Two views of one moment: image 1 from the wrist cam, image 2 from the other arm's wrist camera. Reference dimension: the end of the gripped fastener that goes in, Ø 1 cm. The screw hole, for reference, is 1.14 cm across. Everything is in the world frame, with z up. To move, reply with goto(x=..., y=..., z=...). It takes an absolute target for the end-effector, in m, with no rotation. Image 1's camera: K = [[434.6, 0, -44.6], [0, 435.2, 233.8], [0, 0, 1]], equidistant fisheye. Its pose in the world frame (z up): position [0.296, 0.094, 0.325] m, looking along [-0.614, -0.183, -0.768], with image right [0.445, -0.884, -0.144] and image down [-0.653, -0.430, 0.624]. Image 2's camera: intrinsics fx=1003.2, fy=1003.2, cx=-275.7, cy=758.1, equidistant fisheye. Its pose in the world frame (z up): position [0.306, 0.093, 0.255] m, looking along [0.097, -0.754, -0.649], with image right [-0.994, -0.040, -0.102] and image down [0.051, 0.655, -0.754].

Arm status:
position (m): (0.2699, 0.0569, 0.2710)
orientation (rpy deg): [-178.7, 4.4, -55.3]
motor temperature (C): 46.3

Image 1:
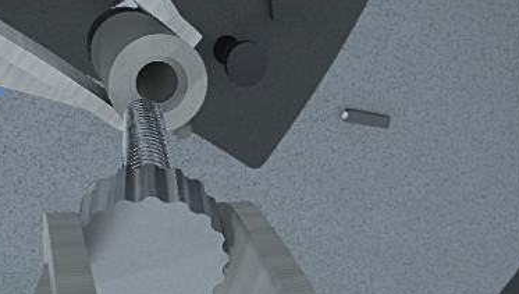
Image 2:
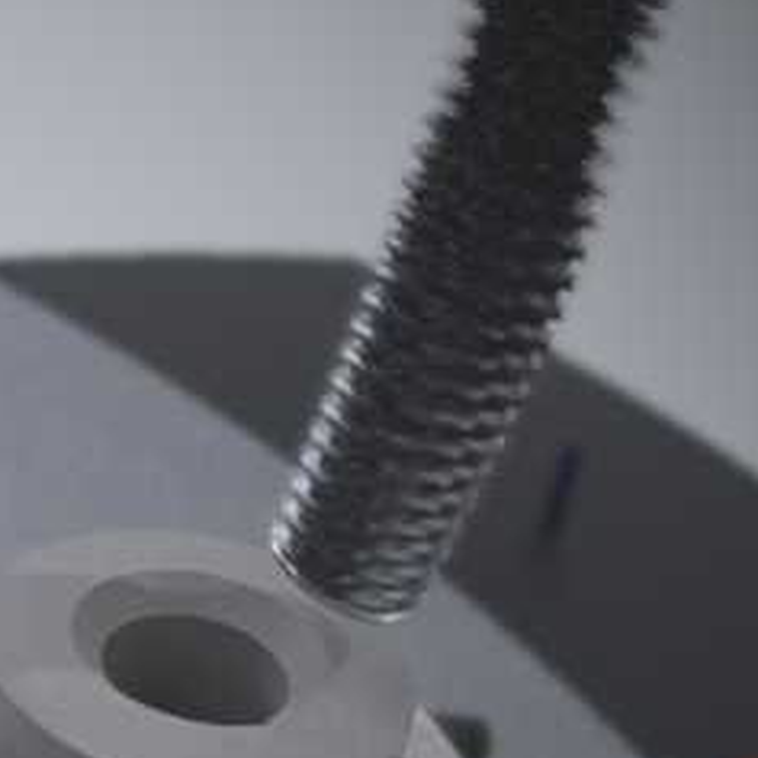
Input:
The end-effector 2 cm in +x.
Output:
goto(x=0.2899, y=0.0569, z=0.2710)
